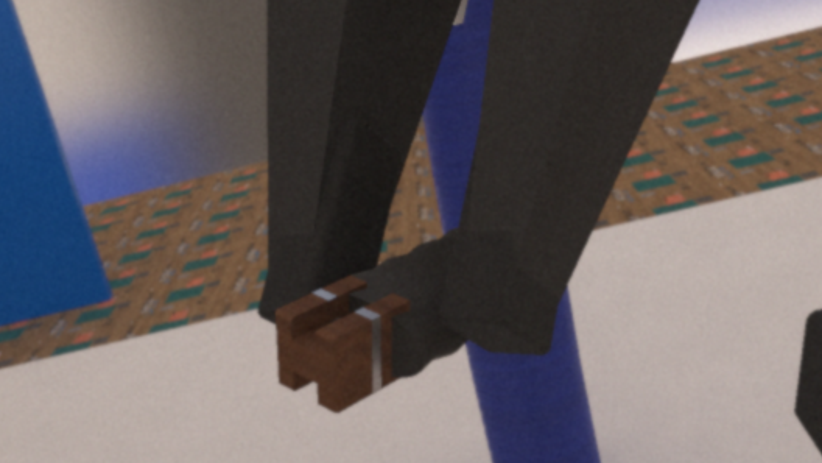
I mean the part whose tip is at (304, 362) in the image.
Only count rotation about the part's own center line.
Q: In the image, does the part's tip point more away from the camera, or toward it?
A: toward

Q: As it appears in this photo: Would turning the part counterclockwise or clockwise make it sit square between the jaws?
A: counterclockwise
